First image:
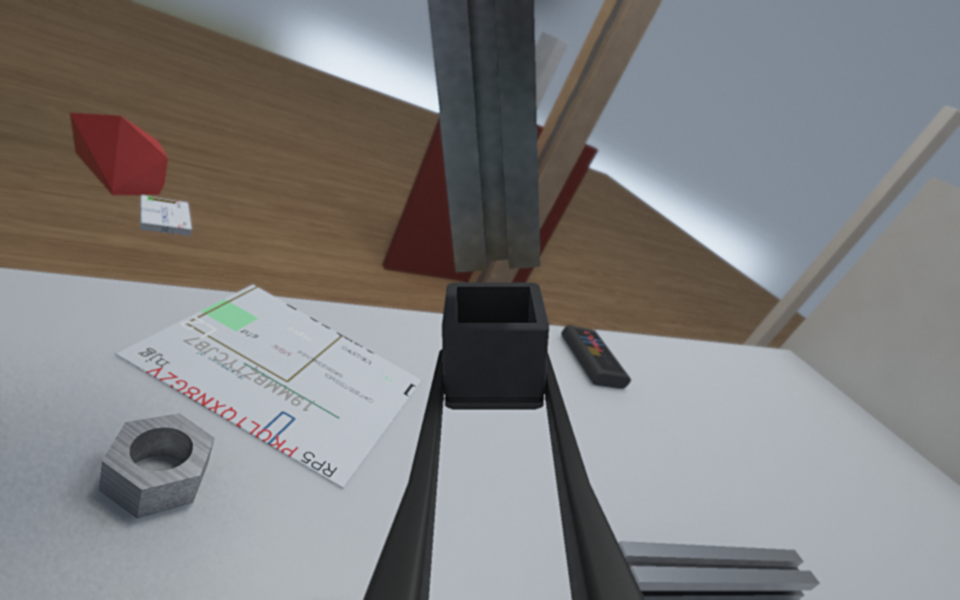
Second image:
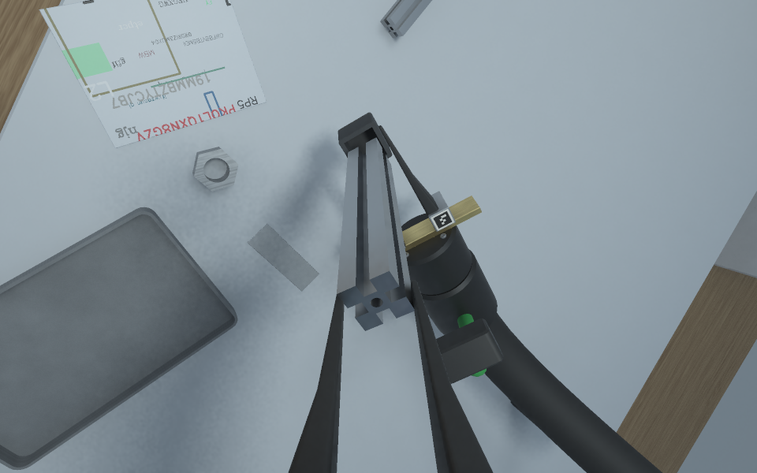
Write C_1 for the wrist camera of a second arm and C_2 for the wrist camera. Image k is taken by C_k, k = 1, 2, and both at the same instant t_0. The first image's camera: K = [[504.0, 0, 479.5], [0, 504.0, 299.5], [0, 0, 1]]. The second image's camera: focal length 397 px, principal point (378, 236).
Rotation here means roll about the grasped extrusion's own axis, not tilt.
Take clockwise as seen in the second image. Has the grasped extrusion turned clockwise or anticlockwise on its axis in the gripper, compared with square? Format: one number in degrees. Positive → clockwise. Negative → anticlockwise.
-28
